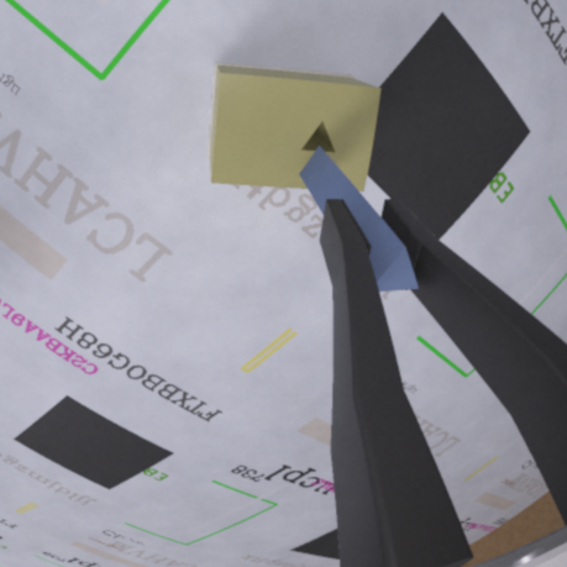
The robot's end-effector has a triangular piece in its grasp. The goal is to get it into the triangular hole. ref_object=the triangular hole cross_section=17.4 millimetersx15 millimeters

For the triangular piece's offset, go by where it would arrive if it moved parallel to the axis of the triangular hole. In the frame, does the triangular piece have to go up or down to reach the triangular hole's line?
It has to go up in the frame.

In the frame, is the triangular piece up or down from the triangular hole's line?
It's down from the line in the frame.

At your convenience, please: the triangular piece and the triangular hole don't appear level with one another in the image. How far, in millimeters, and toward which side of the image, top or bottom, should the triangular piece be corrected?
Toward the top, 11 mm

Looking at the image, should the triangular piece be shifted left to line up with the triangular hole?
No

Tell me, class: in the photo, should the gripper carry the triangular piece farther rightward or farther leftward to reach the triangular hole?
It should carry it farther rightward.

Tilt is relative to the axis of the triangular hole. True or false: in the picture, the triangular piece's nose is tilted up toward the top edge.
True
